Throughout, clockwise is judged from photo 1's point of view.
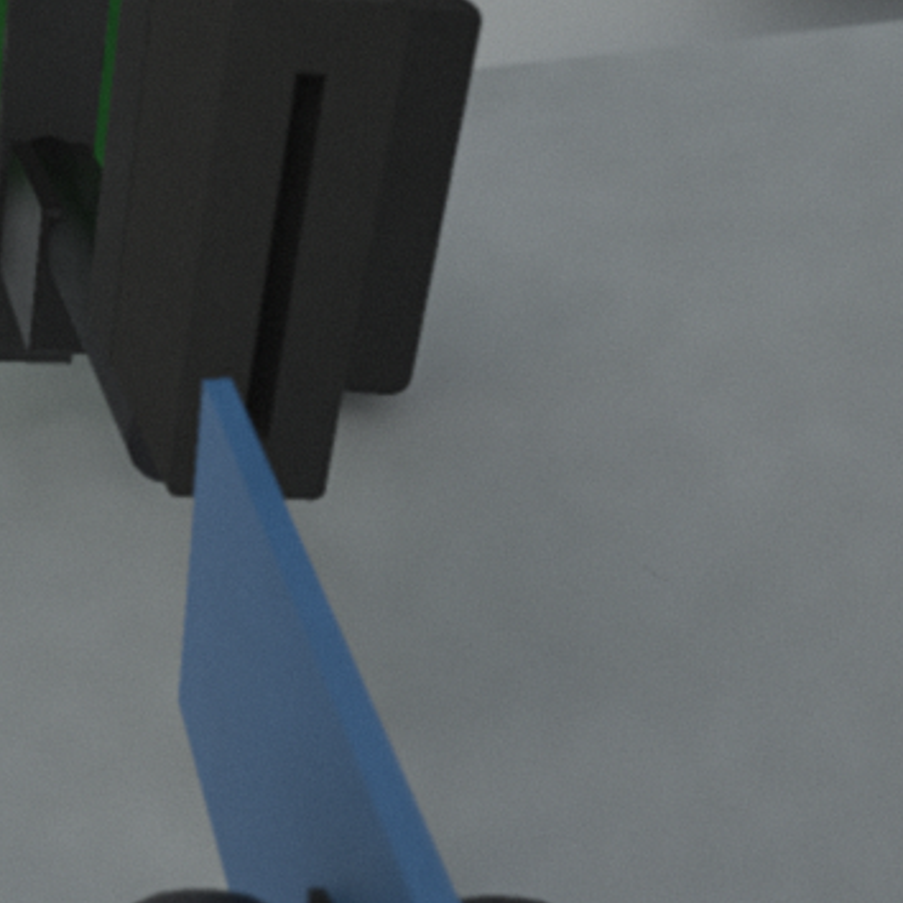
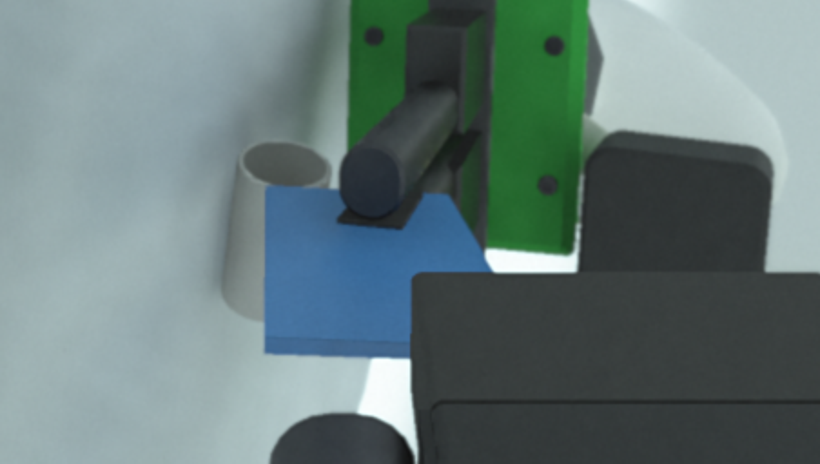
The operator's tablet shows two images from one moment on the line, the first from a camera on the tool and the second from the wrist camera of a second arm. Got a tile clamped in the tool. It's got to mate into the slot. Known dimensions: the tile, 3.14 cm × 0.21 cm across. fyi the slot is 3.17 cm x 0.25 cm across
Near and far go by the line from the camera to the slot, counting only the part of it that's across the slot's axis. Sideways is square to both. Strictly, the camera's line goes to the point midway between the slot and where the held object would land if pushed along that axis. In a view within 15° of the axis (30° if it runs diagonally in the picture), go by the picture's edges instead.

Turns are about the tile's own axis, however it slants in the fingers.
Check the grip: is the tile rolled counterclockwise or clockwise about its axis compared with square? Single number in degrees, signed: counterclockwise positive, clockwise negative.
3

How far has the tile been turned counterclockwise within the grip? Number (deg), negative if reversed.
3

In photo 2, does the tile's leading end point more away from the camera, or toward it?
Toward
